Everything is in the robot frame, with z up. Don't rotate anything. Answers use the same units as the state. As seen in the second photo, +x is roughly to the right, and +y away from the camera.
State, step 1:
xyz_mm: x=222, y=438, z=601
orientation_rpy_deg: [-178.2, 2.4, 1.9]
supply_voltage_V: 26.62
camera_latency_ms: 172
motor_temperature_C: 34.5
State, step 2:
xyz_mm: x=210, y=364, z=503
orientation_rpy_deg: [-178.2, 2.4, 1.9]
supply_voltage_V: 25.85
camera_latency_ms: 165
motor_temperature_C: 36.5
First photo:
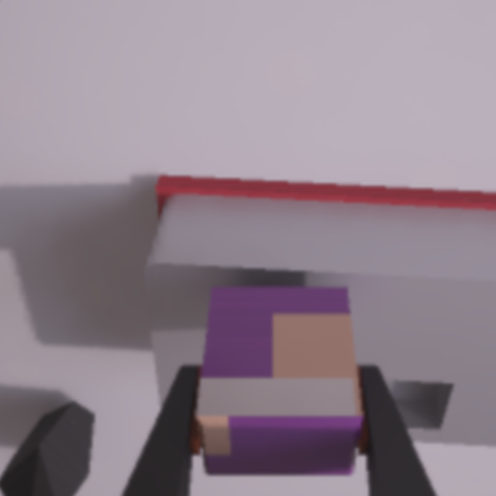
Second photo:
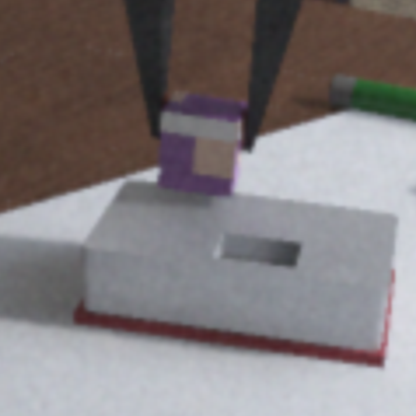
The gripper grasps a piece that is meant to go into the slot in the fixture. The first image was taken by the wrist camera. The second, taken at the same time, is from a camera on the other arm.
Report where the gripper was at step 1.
x=222, y=438, z=601
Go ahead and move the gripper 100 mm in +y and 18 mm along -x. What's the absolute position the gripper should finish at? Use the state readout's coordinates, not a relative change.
x=192, y=464, z=503
